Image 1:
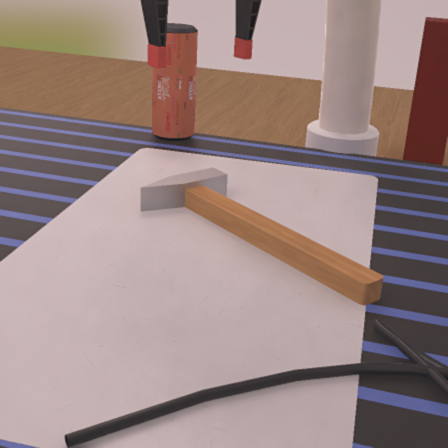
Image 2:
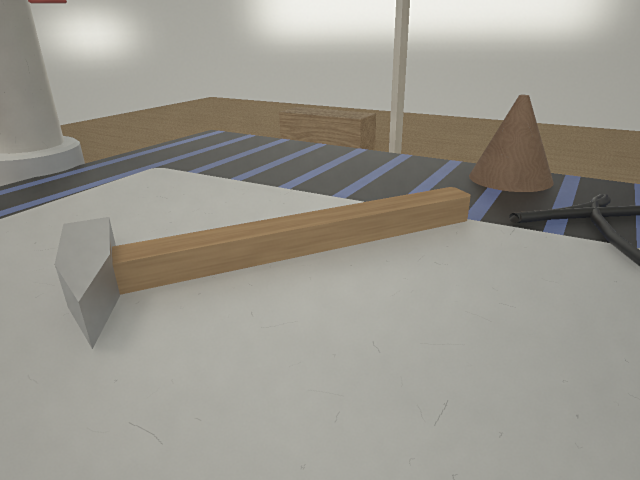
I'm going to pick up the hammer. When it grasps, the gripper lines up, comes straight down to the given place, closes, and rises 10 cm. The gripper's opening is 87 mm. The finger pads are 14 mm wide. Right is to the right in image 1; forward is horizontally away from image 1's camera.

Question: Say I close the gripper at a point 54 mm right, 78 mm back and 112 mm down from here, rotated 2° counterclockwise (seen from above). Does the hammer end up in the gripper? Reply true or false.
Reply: false

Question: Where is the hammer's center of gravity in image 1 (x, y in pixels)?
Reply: (199, 194)
